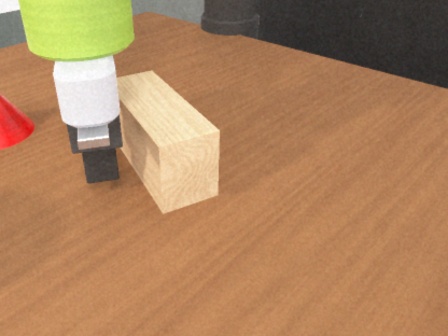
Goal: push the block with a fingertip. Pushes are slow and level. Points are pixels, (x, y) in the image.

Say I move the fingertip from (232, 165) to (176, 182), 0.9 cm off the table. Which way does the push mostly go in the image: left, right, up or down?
left

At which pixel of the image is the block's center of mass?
(156, 133)

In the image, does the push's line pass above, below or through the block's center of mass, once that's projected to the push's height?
Below it

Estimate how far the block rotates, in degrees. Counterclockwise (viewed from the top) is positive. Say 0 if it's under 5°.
-34
